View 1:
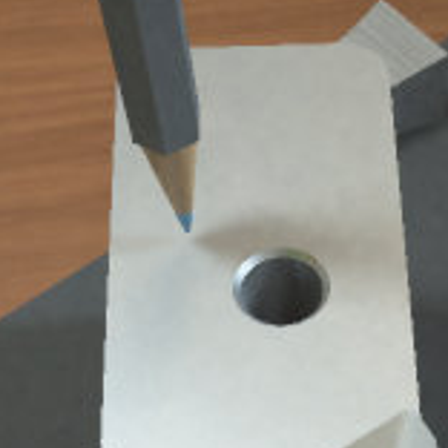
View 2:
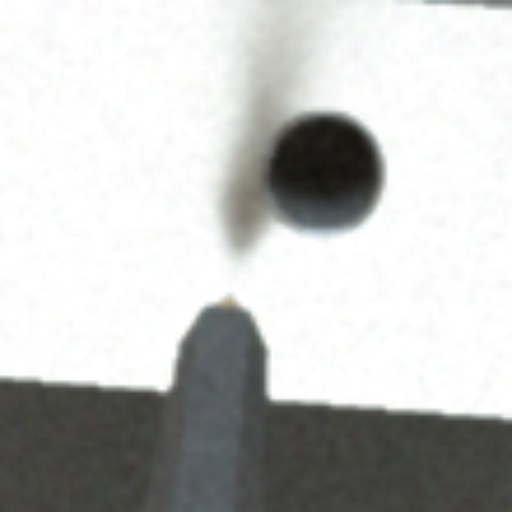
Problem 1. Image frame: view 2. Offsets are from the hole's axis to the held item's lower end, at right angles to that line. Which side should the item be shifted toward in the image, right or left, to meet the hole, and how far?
Right, 9 mm
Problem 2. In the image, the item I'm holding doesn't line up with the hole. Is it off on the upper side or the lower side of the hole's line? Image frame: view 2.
lower
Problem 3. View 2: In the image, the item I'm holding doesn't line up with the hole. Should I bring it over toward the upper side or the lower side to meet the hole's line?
upper
